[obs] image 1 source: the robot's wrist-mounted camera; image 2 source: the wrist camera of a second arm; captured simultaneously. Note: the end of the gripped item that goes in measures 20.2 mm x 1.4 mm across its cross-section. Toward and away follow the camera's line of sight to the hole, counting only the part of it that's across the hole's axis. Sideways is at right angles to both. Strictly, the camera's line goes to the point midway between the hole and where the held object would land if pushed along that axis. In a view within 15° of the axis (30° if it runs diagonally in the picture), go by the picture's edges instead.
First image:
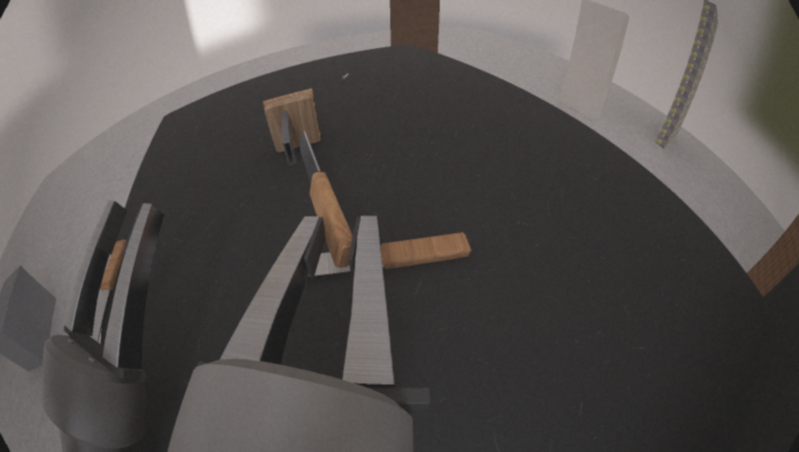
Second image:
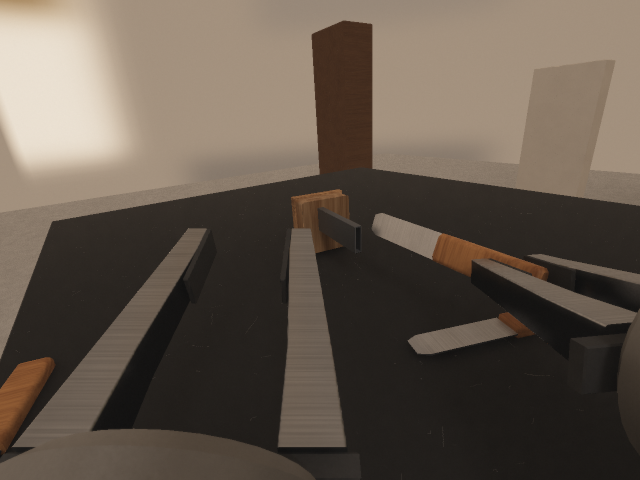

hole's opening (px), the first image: [289, 153]
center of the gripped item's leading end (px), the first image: [301, 137]
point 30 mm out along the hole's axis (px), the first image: [291, 170]
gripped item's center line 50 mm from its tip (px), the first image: [310, 165]
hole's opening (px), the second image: [358, 239]
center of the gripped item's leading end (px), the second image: [373, 221]
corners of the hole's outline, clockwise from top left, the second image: [355, 228], [360, 227], [360, 251], [356, 252]
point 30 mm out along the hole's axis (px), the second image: [377, 250]
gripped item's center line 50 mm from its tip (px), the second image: [413, 237]
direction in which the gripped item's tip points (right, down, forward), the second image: [-0.49, -0.29, 0.82]
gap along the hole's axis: 3 mm
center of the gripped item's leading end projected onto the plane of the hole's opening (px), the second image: [371, 221]
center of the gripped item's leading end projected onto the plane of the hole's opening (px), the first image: [301, 136]
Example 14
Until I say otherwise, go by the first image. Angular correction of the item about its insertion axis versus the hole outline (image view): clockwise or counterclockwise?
counterclockwise
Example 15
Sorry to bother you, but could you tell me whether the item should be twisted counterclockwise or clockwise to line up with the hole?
Counterclockwise
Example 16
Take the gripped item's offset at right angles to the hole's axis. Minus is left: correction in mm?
-13 mm
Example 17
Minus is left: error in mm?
13 mm
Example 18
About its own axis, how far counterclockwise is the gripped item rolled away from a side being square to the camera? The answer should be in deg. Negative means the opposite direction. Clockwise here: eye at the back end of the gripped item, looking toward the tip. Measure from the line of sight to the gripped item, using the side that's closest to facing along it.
-25
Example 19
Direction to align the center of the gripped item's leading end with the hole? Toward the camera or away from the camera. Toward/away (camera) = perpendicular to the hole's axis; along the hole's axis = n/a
away
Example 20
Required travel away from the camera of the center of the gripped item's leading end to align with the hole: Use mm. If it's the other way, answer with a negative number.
17
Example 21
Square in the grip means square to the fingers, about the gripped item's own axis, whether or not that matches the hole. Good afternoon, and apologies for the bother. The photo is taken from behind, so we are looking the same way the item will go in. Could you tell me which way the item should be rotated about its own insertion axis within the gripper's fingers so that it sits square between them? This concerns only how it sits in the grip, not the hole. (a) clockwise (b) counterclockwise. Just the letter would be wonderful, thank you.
b
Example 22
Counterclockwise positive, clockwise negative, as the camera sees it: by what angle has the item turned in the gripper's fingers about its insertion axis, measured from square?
-20°
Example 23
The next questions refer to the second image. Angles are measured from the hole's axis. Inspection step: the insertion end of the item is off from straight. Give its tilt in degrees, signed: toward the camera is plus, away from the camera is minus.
3°
